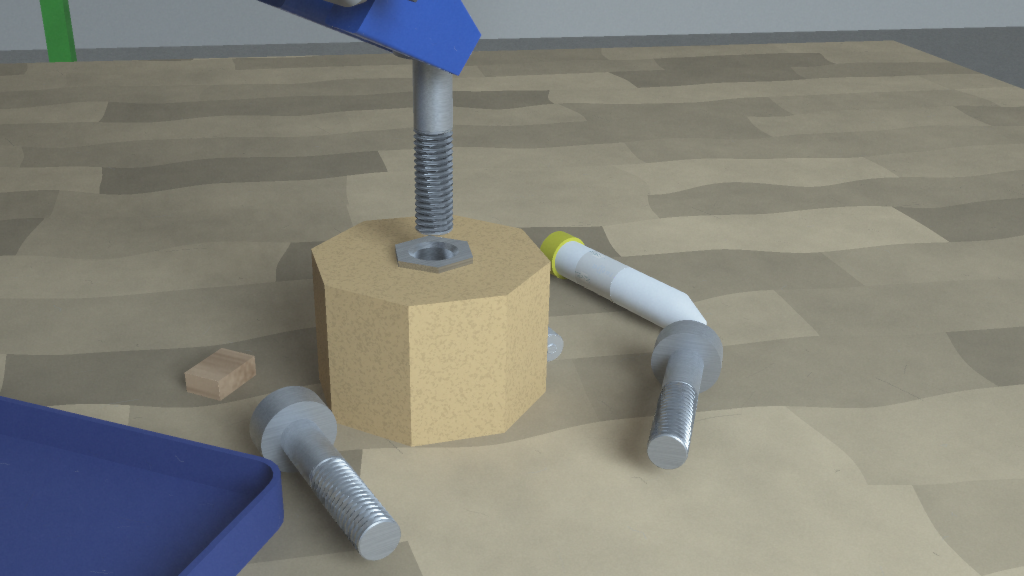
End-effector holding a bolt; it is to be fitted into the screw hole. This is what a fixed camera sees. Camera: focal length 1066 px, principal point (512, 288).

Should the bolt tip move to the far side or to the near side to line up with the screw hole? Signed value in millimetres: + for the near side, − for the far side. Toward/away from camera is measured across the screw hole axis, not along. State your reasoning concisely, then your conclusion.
Tip at (434, 229), screw hole at (433, 250)
Gap along the axis ≈ 11.3 mm
Pushed straight in, it lands at (434, 254)
Its miss has a component of 3.7 px to the near side
Scale that way ≈ 0.91 px/mm
Offset = 3.7 / 0.91 = 4.1 mm
Answer: -4.1

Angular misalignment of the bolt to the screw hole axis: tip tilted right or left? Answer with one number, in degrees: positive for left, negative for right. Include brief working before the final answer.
Tip at (434, 229)
50 mm back along its center line: (433, 110)
If it were straight, that would be at (433, 110)
The difference has a component of 0.0 px right
At about 2.56 px/mm, that's 0.0 / 2.56 = 0.0 mm
Its top leans asin(0.0 / 50) = 0° that way
Answer: 0
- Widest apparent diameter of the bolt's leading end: 35 px
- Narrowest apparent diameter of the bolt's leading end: 13 px
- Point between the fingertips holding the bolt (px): (439, 46)
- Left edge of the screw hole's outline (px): (413, 251)
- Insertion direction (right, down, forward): [-0.02, 0.91, 0.41]
